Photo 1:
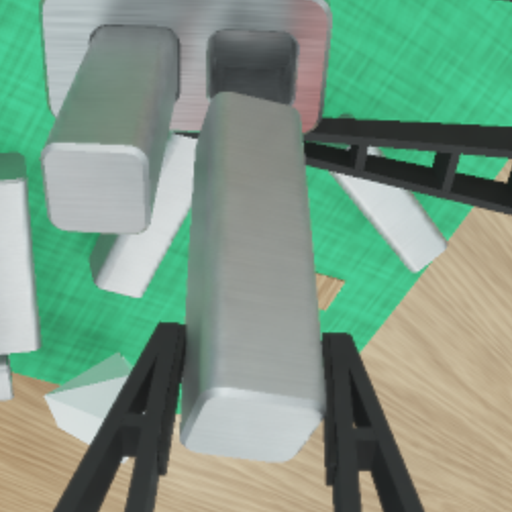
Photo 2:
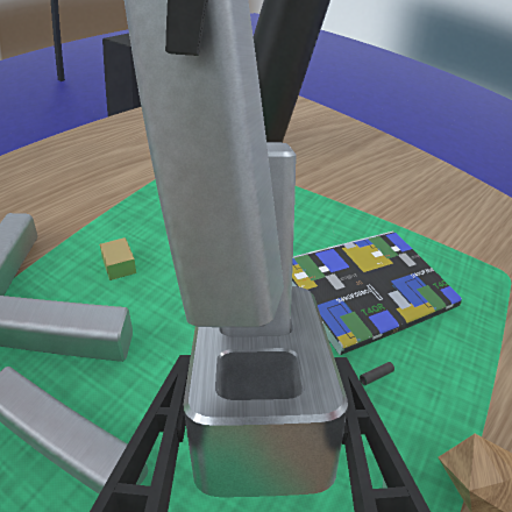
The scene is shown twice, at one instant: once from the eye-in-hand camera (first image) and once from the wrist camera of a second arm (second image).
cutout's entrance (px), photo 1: (251, 71)
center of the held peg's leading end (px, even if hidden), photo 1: (247, 131)
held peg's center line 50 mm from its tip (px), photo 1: (249, 291)
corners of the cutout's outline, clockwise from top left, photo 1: (209, 30), (298, 34), (292, 111), (207, 107)
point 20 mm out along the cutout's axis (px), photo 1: (250, 109)
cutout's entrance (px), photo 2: (259, 372)
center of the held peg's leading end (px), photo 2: (237, 305)
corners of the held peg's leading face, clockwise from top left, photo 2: (211, 287), (281, 286), (268, 327), (188, 326)
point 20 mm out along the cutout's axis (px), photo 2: (259, 309)
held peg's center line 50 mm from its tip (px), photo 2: (204, 107)
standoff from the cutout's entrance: 21.0 mm
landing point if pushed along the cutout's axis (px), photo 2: (238, 371)
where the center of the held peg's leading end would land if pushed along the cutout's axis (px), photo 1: (249, 90)

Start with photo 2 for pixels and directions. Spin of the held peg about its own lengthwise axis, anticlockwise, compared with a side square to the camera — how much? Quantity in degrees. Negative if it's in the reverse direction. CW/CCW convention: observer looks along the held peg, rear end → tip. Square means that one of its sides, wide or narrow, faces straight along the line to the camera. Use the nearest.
-19

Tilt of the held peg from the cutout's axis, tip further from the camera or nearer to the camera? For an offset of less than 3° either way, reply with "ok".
ok

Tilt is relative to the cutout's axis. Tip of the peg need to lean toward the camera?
Yes

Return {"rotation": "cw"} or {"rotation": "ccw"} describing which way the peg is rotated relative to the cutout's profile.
{"rotation": "cw"}

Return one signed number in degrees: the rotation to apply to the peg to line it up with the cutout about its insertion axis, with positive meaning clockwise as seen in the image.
-14

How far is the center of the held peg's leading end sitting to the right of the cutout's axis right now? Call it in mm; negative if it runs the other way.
-5.6

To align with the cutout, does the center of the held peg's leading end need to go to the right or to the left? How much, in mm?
right, 5.6 mm

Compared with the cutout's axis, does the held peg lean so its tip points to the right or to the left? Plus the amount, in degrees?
right, 7°

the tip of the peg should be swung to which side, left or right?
left

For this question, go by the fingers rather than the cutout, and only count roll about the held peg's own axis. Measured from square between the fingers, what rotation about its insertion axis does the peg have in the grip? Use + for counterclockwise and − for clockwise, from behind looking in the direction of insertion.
-15°

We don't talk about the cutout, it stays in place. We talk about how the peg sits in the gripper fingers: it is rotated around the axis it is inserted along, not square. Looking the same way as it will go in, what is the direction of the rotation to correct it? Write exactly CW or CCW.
CCW

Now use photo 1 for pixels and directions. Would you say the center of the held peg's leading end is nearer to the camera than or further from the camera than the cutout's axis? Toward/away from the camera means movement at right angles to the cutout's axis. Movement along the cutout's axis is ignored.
further
